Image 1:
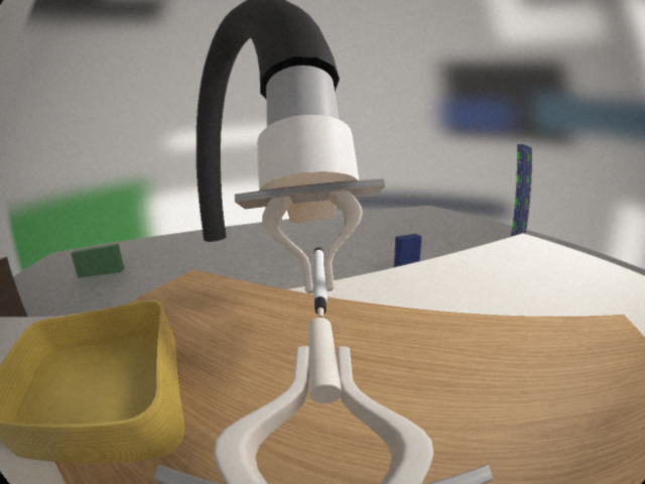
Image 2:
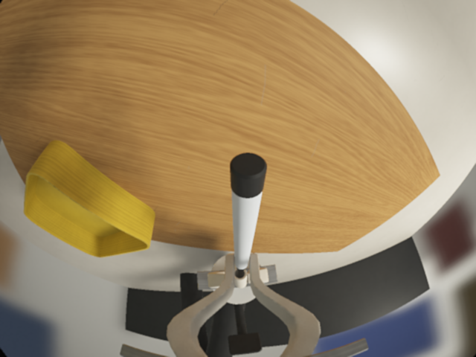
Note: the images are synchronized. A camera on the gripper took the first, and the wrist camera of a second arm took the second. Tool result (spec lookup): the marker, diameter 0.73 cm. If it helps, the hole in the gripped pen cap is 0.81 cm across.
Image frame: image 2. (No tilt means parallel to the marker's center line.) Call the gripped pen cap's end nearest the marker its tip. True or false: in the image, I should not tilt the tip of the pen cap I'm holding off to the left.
True

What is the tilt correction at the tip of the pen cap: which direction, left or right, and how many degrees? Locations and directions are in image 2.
Right, 2°

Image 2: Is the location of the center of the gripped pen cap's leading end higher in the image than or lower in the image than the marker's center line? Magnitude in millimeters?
2 mm lower

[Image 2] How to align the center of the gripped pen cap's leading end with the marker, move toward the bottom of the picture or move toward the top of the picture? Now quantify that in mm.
2 mm up
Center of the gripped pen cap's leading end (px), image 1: (319, 326)
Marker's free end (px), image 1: (320, 316)
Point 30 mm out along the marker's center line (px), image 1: (322, 354)
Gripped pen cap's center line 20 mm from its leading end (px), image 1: (321, 352)
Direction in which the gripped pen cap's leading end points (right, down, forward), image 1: [-0.07, -0.25, 0.97]
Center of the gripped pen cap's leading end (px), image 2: (239, 273)
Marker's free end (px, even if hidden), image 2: (240, 268)
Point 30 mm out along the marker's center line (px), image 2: (240, 275)
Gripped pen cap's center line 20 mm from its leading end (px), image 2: (240, 278)
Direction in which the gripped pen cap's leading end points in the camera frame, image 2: [-0.02, -0.69, -0.73]
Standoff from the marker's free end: 11 mm
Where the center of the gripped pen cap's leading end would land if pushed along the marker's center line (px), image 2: (239, 270)
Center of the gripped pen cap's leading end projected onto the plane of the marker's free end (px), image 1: (319, 314)
